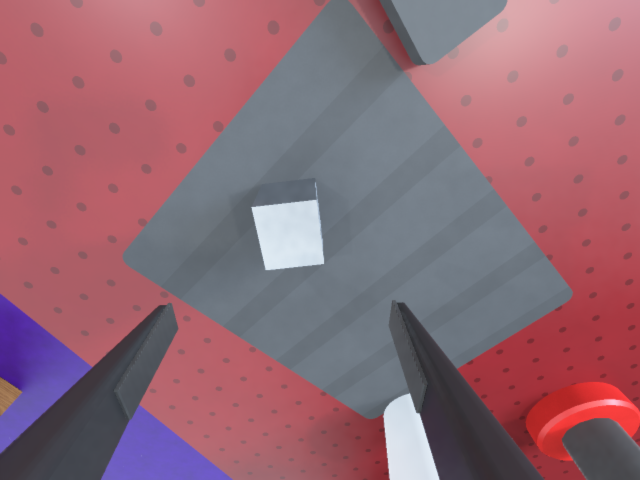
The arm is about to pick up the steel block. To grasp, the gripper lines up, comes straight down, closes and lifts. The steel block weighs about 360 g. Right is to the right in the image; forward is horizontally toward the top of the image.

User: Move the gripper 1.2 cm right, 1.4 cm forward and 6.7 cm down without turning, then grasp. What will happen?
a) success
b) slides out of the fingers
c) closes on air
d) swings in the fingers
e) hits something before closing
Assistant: a

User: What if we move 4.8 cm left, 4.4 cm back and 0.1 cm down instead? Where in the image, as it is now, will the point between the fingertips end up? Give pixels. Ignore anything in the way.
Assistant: (177, 393)

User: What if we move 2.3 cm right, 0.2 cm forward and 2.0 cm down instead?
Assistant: (342, 278)

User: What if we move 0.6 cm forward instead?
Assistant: (283, 301)

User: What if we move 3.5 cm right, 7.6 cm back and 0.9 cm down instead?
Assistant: (361, 418)

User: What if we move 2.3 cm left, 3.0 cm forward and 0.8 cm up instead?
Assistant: (199, 257)

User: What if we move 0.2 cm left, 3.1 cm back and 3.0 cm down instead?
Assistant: (288, 322)

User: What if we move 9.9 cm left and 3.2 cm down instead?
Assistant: (69, 271)

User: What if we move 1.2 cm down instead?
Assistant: (286, 294)
